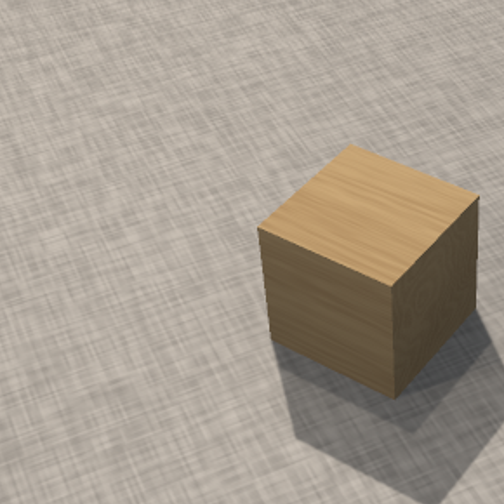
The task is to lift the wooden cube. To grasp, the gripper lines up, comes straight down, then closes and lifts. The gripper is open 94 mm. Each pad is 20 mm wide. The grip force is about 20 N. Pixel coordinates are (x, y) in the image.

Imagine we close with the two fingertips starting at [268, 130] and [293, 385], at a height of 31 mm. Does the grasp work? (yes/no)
no
